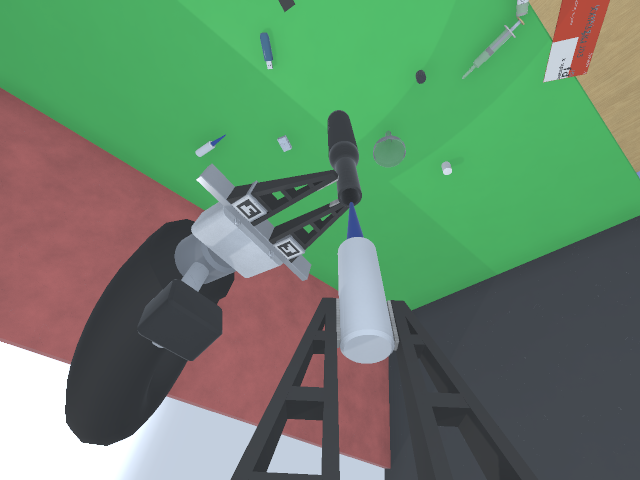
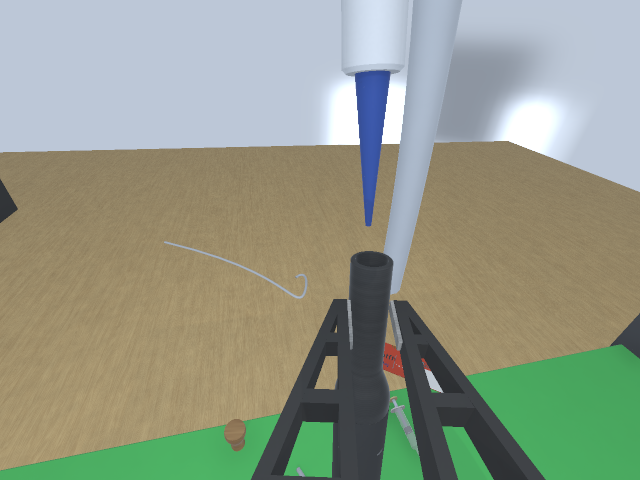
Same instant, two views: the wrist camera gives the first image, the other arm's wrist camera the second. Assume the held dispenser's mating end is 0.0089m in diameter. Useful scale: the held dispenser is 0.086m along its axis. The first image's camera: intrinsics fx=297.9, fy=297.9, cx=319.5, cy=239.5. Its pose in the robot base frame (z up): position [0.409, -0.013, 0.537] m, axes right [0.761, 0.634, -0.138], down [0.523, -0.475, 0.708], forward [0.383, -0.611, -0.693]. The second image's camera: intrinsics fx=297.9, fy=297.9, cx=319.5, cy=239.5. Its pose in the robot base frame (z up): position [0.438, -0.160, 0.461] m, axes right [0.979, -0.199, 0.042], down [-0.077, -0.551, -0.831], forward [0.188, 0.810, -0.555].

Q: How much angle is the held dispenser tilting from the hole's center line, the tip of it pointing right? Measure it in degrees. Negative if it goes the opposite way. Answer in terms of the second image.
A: 2
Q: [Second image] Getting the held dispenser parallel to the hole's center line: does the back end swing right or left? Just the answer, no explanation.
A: Right
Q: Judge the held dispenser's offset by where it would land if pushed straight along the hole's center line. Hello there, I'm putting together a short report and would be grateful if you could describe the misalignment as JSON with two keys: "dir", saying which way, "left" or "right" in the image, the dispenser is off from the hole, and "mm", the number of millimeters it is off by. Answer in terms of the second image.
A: {"dir": "left", "mm": 1.8}
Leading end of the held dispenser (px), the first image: (351, 203)
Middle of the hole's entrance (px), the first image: (349, 196)
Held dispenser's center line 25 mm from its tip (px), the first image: (354, 230)
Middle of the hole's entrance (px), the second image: (371, 259)
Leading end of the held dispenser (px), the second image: (368, 225)
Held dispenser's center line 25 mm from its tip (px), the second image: (370, 137)
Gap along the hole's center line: 10.9 mm
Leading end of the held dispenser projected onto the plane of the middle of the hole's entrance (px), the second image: (366, 257)
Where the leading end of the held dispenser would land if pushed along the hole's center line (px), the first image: (349, 193)
